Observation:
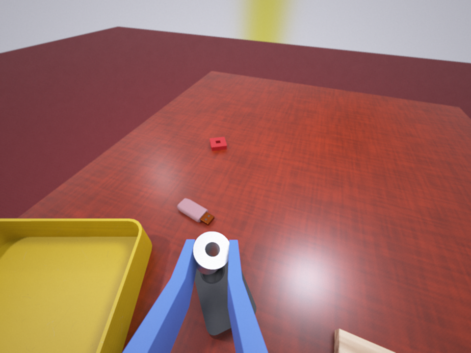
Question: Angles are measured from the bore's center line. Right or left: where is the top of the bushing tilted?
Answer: right

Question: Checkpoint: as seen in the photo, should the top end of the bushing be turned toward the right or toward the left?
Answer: left

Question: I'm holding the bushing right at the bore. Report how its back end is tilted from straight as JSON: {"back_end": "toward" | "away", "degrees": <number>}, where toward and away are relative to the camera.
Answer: {"back_end": "toward", "degrees": 5}

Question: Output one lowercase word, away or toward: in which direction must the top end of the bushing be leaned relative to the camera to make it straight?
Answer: away

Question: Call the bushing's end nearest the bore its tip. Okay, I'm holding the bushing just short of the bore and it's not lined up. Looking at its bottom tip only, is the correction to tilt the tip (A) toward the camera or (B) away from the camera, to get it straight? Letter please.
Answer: A

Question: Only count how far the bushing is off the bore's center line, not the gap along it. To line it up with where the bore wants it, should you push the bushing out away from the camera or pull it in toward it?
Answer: Push out

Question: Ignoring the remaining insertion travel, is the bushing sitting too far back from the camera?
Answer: No.

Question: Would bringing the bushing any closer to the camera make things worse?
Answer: Yes

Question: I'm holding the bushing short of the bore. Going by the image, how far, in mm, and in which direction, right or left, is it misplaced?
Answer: 2 mm, left

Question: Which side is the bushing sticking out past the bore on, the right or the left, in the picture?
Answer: left
